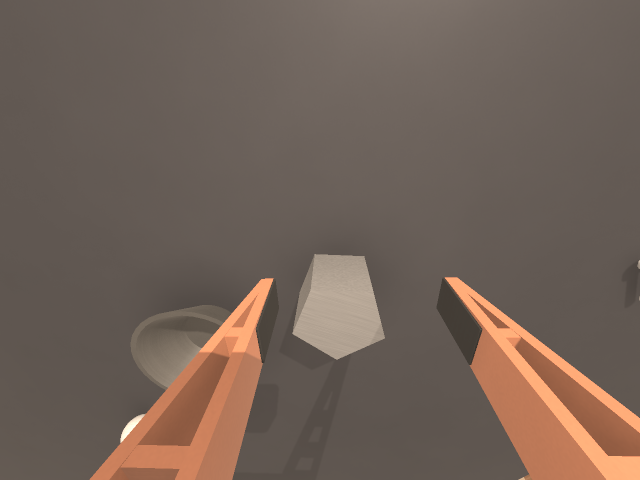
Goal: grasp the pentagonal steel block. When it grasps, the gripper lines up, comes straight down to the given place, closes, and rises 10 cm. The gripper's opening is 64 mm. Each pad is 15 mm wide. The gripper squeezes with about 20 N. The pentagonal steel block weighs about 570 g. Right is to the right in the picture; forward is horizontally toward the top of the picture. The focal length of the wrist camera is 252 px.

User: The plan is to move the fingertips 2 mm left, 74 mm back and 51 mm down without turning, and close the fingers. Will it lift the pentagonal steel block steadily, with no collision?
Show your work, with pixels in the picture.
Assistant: Open fingertips: (295, 333) and (385, 334)
Their height above the table: 13 mm
Way in: clear.
The fingers overlap it by 26 mm from their tips.
They only catch its edge, so the first finger pushes it aside.
Answer: No.

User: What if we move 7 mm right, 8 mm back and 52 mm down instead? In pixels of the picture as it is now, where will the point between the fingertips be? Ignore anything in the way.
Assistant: (358, 250)

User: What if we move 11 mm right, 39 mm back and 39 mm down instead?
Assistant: (365, 307)

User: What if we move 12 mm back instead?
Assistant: (355, 315)

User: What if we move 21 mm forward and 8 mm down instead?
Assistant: (358, 237)

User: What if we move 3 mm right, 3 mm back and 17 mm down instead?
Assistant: (359, 277)

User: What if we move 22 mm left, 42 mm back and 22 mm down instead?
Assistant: (307, 330)

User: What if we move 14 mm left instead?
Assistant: (323, 292)
